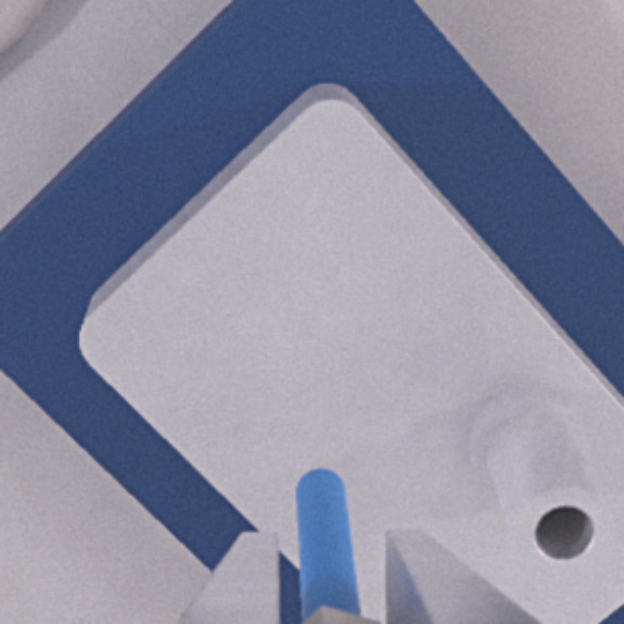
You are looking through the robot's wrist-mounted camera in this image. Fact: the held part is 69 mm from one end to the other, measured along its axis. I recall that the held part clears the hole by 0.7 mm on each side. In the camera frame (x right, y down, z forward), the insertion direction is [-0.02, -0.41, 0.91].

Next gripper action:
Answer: Move the held part 28 mm right and 18 mm farther from the camera. Then slide it straight in.
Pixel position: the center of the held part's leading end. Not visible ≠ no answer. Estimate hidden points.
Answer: [320, 490]
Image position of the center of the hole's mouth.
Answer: [564, 534]
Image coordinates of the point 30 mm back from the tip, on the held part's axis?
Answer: [329, 589]
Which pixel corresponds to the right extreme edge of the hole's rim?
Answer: [593, 526]
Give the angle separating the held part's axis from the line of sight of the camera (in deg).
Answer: 21 degrees
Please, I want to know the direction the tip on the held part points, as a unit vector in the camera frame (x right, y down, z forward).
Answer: [-0.02, -0.41, 0.91]
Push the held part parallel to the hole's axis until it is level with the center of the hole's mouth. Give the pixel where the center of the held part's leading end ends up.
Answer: [318, 464]
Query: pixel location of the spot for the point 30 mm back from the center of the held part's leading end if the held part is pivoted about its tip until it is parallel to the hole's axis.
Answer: [329, 591]
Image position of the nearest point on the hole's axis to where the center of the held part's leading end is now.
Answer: [575, 561]
